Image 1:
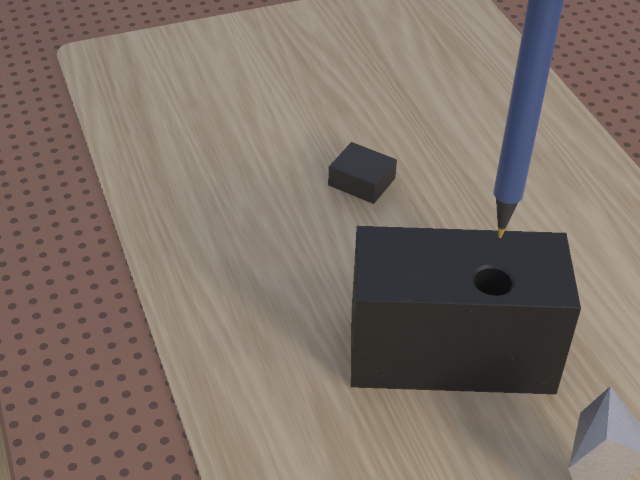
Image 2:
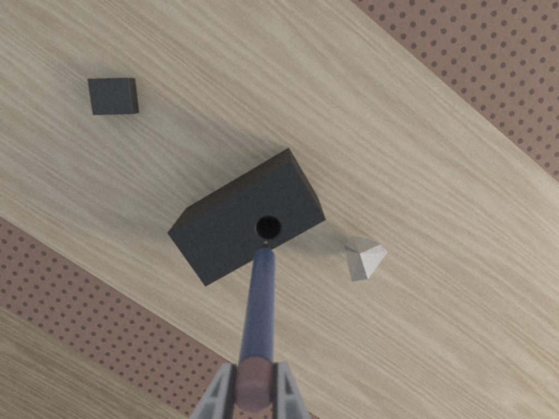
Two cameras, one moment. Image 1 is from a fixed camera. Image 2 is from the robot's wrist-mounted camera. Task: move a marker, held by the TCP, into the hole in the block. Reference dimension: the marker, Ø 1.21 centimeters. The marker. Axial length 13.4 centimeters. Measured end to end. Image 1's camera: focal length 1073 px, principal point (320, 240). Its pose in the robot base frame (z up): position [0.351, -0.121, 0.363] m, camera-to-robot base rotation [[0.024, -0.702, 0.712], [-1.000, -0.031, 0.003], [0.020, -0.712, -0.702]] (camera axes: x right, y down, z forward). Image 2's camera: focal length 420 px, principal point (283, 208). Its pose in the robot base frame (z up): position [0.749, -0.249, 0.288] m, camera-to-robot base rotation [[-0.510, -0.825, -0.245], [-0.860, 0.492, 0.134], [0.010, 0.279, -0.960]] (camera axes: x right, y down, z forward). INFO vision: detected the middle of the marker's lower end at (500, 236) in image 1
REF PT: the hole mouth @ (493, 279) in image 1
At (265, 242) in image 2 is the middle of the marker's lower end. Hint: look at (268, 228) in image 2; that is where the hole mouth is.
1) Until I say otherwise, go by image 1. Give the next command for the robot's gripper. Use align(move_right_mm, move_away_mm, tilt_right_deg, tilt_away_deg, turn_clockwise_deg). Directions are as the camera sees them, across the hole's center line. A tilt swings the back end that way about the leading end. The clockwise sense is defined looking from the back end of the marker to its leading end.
align(0.8, -0.2, 0, 0, 0)
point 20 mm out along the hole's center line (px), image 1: (499, 247)
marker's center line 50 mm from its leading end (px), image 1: (517, 144)
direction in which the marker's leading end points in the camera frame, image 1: [-0.02, 0.71, 0.70]
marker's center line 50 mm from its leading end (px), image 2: (262, 278)
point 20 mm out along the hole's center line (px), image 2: (267, 238)
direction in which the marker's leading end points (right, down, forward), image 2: [-0.01, -0.28, 0.96]
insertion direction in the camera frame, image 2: [-0.01, -0.28, 0.96]
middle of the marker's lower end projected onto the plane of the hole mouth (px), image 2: (267, 228)
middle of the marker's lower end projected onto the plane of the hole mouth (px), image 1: (491, 279)
